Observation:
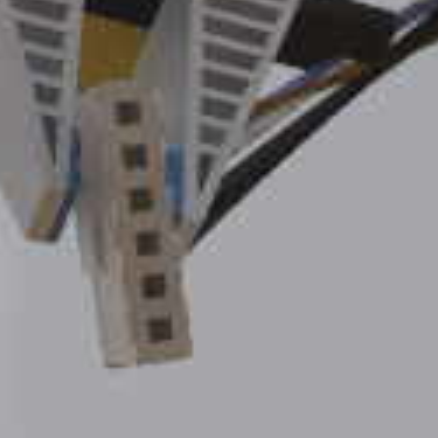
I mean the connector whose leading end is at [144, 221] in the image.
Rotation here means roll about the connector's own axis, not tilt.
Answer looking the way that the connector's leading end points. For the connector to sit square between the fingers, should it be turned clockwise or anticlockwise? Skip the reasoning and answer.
anticlockwise

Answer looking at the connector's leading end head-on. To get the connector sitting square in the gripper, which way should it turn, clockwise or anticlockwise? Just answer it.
clockwise
